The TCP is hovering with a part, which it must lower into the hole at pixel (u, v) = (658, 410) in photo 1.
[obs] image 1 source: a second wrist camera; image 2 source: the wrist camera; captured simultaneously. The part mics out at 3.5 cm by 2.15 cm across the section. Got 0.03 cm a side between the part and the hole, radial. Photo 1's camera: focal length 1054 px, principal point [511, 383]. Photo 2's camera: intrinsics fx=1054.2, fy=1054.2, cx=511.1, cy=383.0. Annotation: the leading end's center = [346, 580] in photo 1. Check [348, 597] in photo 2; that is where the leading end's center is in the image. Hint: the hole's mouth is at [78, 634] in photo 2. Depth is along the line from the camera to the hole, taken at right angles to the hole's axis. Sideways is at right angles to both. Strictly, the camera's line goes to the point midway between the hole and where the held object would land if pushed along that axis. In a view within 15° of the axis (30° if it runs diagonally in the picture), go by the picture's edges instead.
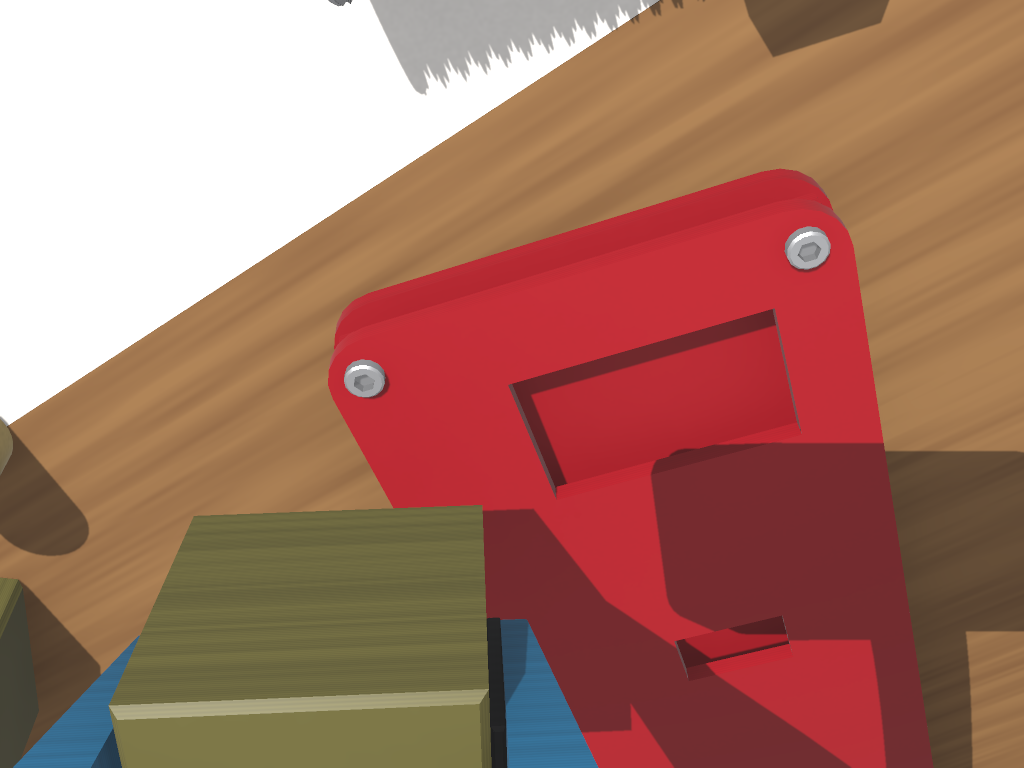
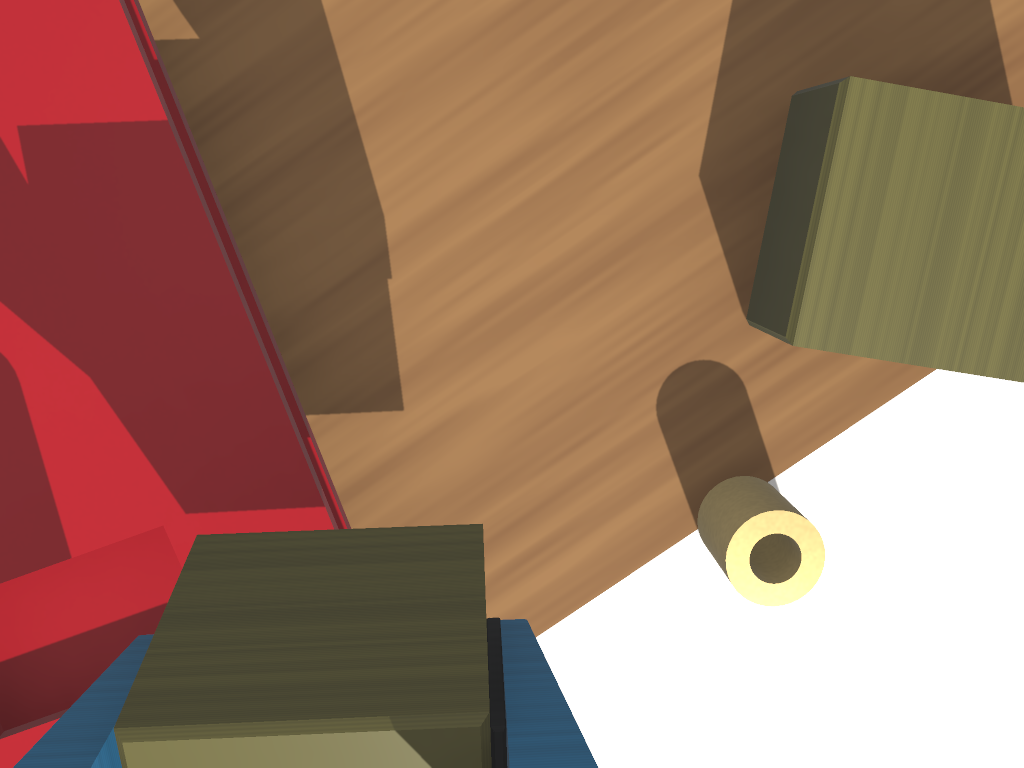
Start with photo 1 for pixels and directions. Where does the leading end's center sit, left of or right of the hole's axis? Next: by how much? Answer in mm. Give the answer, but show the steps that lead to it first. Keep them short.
Leading end at [346, 580], hole at [658, 410]
Gap along the axis ≈ 18.6 mm
Pushed straight in, it lands at [358, 481]
Its miss has a component of 303.0 px left
Scale that way ≈ 7.24 px/mm
Offset = 303.0 / 7.24 = 41.9 mm
Answer: 41.9 mm left
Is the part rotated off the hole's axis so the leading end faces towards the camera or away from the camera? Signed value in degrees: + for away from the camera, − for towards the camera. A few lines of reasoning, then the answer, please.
If it were straight, the part would be seen about 48° from end-on
It's seen about 35° from end-on
Its tail end leans 48 - 35 = 13° towards the camera, so its leading end points away from the camera
Answer: 13
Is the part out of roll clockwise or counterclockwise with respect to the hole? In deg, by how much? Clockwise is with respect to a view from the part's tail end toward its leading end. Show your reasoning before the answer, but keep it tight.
Across its leading end, its midline runs from [214, 585] to [477, 574]
Matched to the hole, that would run from [226, 618] to [469, 540]
So it's rolled about 18° clockwise
Answer: 18 degrees clockwise
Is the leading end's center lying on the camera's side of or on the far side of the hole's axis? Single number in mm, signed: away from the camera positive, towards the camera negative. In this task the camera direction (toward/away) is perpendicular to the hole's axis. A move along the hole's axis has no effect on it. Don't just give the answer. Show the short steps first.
Photo 1: leading end at [346, 580], hole at [658, 410]
Photo 2: leading end at [348, 597], hole at [78, 634]
Let g be the gap along the axis, d the offset away from photo 1's camera, and s the offset to the right in photo 1
s ≈ -41.9 mm
In photo 1 it looks 12.1 mm out along the axis: 0.64 g + 0.75 d + 0.18 s = 12.1
In photo 2 it looks -22.3 mm out along the axis: 0.5 g - 0.62 d + 0.6 s = -22.3
Solving: g = 18.5 mm, d = 10.4 mm
Answer: 10.4
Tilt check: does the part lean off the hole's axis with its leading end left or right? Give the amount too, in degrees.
1 degree left
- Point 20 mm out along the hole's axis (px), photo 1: [683, 513]
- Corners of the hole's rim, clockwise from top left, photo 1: [507, 384], [774, 308], [801, 434], [556, 500]
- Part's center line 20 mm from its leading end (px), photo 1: [328, 684]
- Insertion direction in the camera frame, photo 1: [-0.04, -0.60, 0.80]
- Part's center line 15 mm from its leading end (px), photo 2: [335, 674]
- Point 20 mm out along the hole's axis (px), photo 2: [22, 700]
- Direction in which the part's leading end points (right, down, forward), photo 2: [-0.04, -0.40, 0.91]
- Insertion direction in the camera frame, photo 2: [-0.05, -0.18, 0.98]
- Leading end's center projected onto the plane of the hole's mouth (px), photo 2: [361, 548]
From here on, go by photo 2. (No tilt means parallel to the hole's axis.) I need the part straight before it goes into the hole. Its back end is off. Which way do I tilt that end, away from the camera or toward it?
Toward the camera.
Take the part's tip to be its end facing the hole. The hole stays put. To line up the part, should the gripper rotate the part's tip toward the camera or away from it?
Rotate the tip 11° away from the camera.
